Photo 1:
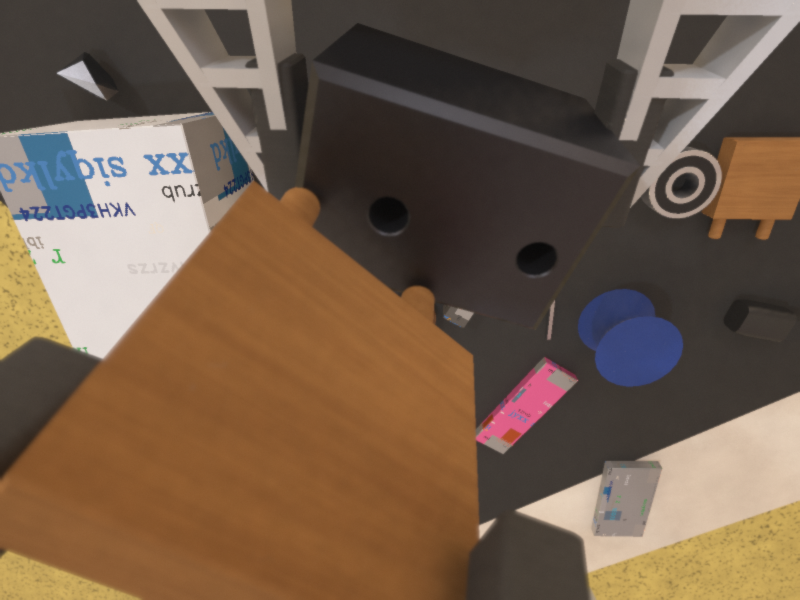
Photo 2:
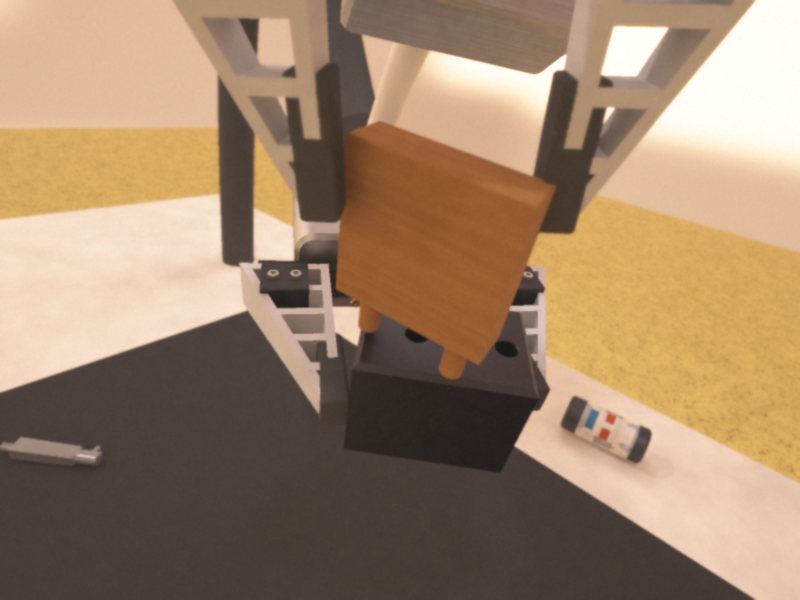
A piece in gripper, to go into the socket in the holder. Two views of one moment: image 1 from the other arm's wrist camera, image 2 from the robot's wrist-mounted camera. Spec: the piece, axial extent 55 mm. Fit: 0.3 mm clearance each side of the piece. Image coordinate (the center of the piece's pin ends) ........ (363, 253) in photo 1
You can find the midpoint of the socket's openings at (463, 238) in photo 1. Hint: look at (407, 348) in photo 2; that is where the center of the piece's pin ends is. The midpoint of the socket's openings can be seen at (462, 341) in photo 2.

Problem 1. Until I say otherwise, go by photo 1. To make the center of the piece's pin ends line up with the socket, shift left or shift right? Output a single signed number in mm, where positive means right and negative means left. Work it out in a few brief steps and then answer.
Tip at (363, 253), socket at (463, 238)
Gap along the axis ≈ 1.2 mm
Pushed straight in, it lands at (364, 249)
Its miss has a component of 96.3 px left
Scale that way ≈ 5.78 px/mm
Offset = 96.3 / 5.78 = 16.7 mm
Answer: +16.7

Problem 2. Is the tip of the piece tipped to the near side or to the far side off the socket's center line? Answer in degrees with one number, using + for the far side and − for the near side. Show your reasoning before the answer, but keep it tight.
Tip at (363, 253)
50 mm back along its center line: (273, 556)
If it were straight, that would be at (274, 555)
The difference has a component of 1.1 px to the far side
At about 4.85 px/mm, that's 1.1 / 4.85 = 0.2 mm
Its rear end leans asin(0.2 / 50) = 0° that way
Answer: 0

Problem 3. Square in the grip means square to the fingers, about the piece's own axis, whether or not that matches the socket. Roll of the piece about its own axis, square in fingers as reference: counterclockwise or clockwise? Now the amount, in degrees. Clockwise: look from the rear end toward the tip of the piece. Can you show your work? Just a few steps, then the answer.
Across its tip, its midline runs from (287, 191) to (429, 306)
Square in the fingers, that would run from (272, 227) to (452, 278)
So it's rolled about 28° clockwise
Answer: clockwise, 28 degrees

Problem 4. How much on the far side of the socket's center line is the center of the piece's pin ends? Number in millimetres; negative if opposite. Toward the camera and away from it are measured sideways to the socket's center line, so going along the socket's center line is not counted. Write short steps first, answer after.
Photo 1: tip at (363, 253), socket at (463, 238)
Photo 2: tip at (407, 348), socket at (462, 341)
Let g be the gap along the axis, d the offset away from photo 1's camera, and s the offset to the right in photo 1
s ≈ -16.7 mm
In photo 1 it looks 1.8 mm out along the axis: 0.51 g + 0.84 d + 0.18 s = 1.8
In photo 2 it looks -6.4 mm out along the axis: 0.74 g - 0.62 d + 0.26 s = -6.4
Solving: g = 1.3 mm, d = 4.9 mm
Answer: +4.9

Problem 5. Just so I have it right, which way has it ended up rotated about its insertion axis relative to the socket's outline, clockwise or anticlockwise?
Clockwise

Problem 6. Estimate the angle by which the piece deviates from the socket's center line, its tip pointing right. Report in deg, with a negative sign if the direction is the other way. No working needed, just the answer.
0
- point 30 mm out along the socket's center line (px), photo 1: (466, 368)
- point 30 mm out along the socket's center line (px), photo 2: (489, 255)
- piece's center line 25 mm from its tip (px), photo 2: (423, 275)
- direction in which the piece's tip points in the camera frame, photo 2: [-0.14, 0.76, 0.63]
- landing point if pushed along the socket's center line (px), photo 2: (407, 351)

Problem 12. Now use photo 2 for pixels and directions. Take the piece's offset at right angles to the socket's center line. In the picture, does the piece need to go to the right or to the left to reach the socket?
It needs to go to the right.

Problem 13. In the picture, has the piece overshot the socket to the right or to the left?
It has overshot to the left.
